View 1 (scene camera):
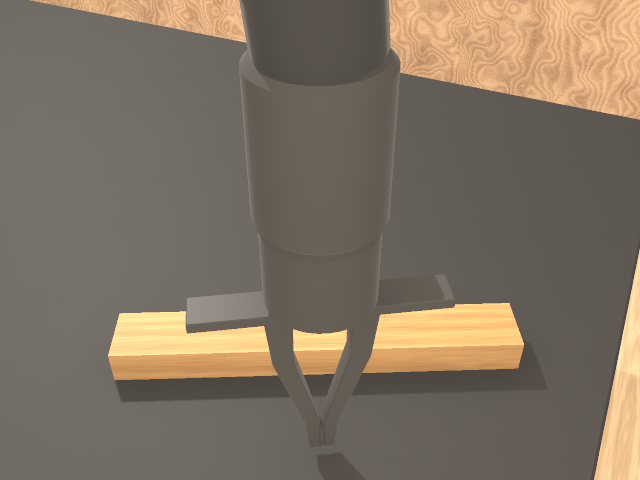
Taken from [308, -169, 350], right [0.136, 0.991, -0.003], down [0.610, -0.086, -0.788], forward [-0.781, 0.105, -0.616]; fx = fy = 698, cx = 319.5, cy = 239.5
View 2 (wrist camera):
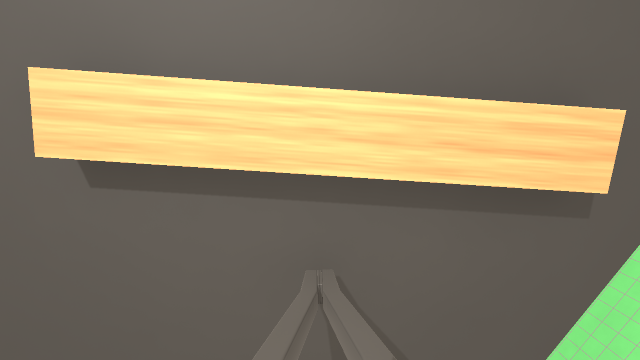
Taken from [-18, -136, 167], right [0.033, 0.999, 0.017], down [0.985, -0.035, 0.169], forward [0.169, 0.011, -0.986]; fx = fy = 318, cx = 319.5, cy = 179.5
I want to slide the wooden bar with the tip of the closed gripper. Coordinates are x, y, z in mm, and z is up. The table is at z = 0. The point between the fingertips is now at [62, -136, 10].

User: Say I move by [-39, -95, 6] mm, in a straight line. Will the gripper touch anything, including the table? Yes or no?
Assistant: No

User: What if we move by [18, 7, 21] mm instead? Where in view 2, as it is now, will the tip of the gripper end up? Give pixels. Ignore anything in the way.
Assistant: [336, 334]

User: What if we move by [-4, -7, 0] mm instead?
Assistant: [305, 272]
